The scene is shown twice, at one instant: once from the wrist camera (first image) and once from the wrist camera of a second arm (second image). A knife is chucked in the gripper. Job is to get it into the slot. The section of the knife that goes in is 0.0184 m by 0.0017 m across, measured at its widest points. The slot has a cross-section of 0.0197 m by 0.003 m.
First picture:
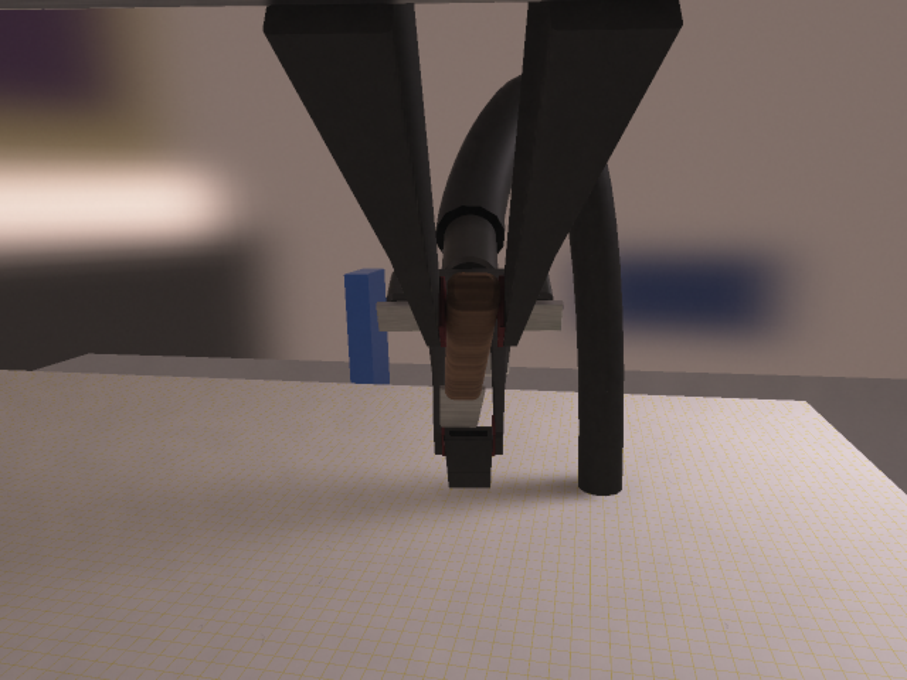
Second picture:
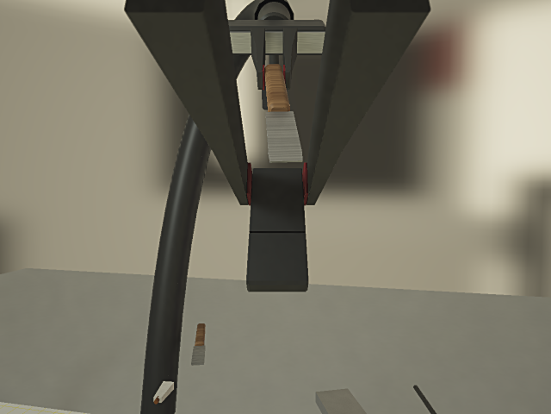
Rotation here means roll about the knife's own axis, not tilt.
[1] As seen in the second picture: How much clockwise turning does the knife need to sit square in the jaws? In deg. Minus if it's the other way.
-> 0
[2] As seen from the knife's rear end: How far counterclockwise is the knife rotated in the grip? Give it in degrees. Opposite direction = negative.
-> 0
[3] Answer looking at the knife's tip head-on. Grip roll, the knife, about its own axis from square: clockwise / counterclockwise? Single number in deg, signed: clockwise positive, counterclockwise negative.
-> 0
